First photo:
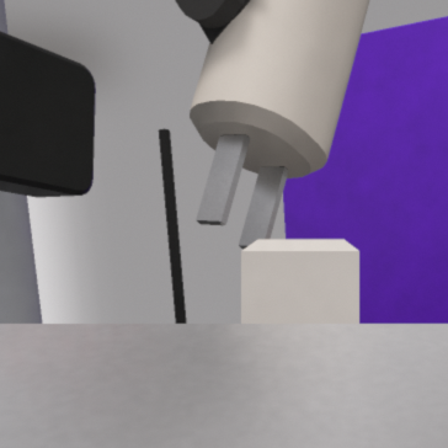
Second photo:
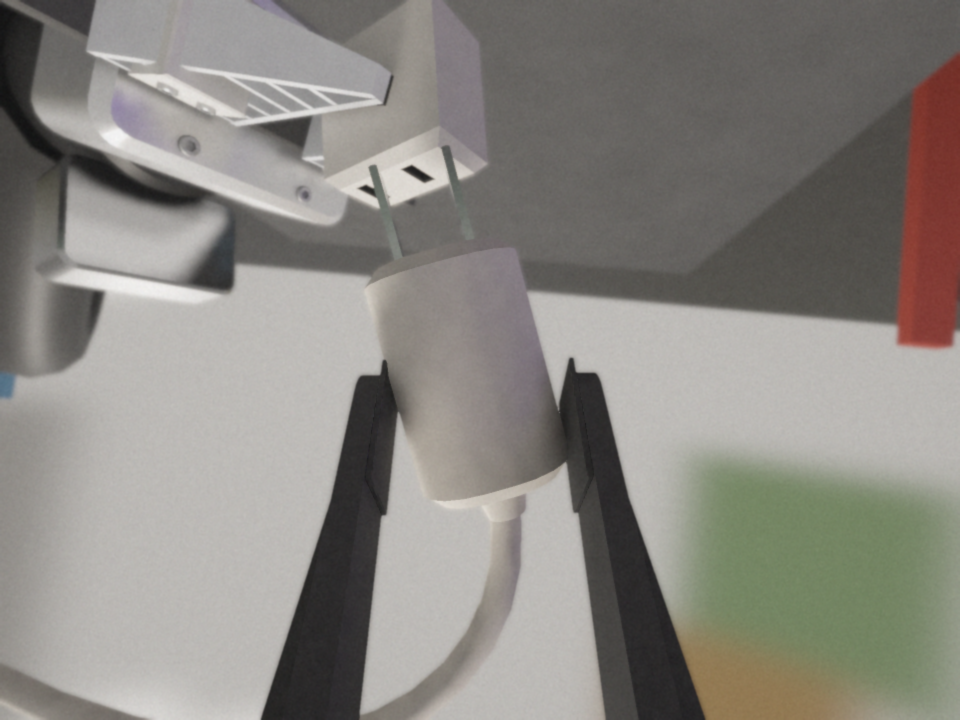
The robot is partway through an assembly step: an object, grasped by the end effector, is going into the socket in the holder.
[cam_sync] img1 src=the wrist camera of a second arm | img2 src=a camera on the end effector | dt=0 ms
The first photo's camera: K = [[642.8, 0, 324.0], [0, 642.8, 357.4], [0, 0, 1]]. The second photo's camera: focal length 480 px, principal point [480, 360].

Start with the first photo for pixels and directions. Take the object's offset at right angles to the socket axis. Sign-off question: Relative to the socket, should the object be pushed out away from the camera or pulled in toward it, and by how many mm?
In toward the camera, 16.2 mm
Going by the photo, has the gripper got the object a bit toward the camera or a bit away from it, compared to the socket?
A bit away from the camera, 16.2 mm.
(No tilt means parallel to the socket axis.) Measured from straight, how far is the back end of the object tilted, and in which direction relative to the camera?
3°, away from the camera
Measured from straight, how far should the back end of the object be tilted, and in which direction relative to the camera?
3°, toward the camera
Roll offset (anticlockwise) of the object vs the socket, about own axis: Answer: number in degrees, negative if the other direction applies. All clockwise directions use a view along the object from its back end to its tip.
-32
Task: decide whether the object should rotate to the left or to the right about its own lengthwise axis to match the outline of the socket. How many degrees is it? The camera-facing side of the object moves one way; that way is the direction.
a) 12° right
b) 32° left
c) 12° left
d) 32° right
d
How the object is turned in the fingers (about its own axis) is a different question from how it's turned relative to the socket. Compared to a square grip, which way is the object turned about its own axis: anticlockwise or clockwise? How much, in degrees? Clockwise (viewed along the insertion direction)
Clockwise, 2°
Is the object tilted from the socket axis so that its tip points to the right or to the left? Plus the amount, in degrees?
Left, 15°
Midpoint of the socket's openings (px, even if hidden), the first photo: [298, 253]
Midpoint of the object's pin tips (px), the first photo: [232, 237]
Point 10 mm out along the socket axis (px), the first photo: [298, 194]
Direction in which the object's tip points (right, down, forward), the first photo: [-0.25, 0.96, -0.10]
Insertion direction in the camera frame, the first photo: [0.00, 1.00, -0.03]
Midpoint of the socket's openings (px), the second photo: [395, 183]
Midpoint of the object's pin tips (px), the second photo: [410, 160]
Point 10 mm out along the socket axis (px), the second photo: [397, 228]
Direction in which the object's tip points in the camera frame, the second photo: [-0.26, -0.96, -0.06]
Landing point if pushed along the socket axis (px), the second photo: [408, 129]
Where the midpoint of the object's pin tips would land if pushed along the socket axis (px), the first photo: [232, 268]
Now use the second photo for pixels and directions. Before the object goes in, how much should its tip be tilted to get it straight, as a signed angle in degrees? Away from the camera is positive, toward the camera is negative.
+8°
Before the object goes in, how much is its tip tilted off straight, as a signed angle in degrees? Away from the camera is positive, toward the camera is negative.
-8°
